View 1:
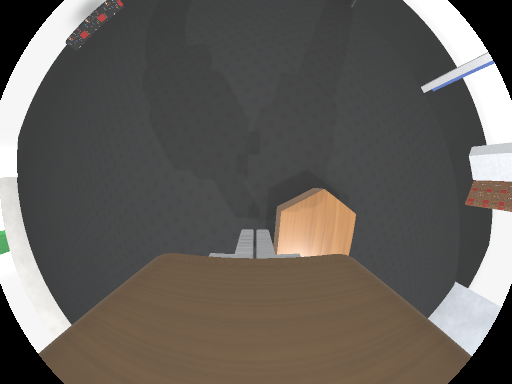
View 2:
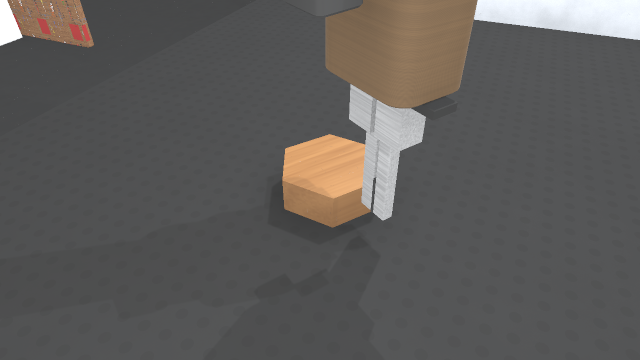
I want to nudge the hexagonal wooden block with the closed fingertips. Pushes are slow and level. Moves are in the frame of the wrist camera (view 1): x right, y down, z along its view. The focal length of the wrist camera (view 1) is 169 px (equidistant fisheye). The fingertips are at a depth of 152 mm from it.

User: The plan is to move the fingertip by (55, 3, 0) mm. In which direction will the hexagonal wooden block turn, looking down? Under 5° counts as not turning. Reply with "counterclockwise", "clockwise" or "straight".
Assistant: straight

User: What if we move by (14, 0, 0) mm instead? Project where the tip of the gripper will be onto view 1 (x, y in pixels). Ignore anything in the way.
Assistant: (269, 233)

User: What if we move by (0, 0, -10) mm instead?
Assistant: (255, 236)

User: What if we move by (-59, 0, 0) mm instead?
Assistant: (193, 232)

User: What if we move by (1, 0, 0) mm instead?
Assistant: (255, 233)

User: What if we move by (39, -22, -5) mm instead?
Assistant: (298, 210)

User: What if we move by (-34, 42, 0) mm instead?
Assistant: (221, 273)

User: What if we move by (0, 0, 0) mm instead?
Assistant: (255, 233)
